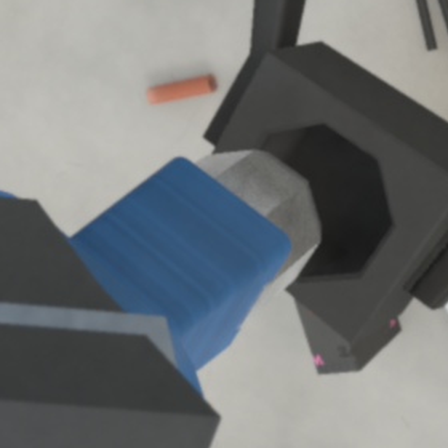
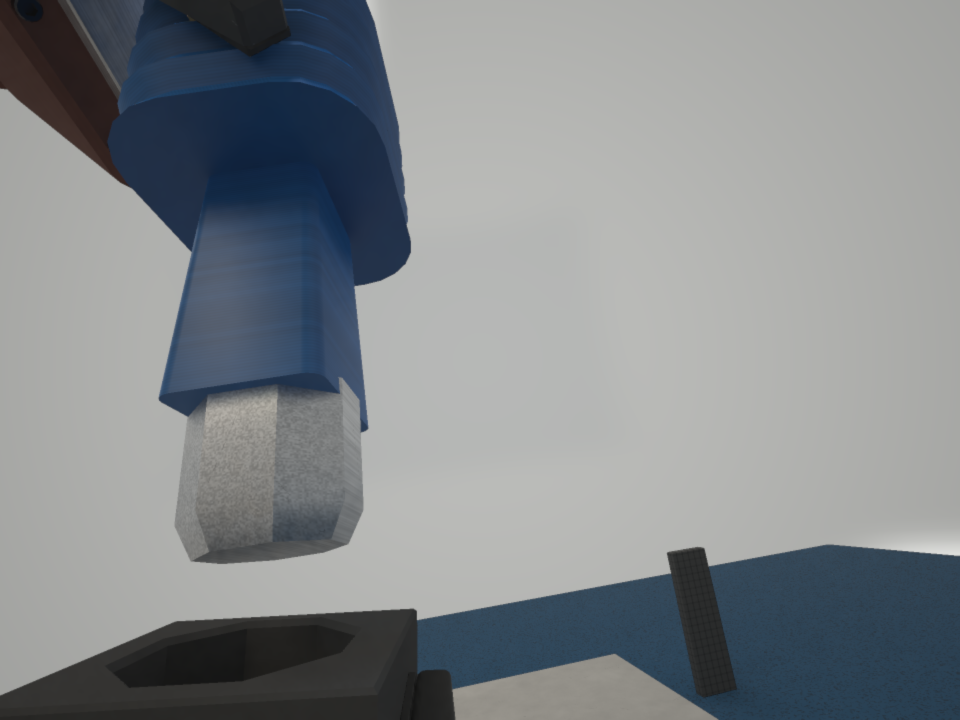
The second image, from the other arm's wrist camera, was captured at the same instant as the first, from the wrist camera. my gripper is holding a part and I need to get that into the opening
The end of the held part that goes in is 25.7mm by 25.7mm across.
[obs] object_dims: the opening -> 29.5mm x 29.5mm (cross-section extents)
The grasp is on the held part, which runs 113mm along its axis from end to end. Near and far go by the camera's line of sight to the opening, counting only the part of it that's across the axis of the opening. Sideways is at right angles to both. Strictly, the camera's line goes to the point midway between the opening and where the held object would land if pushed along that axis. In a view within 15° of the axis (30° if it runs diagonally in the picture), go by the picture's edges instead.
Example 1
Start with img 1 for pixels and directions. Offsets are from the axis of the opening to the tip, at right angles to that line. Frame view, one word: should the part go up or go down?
down

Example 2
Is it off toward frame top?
Yes

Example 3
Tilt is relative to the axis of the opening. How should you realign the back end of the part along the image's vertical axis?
Tilt it up

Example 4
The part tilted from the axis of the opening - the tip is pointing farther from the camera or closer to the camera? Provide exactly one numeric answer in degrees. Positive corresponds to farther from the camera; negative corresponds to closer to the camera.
-6

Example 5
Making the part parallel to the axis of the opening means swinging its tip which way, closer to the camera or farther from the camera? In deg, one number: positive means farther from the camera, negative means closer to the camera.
6

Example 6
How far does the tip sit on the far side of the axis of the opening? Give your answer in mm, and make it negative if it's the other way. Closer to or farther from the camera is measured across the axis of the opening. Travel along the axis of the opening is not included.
2

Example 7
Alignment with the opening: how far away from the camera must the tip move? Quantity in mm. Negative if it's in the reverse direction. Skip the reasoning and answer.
-2
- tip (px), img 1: (264, 205)
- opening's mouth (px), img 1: (310, 202)
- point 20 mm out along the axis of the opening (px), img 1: (258, 224)
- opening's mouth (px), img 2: (245, 644)
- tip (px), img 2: (273, 552)
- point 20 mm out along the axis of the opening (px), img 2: (256, 503)
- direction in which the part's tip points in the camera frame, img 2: [0.14, 0.89, -0.43]
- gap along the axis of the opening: 13 mm
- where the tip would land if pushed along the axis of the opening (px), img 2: (267, 643)
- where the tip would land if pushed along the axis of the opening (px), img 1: (296, 192)
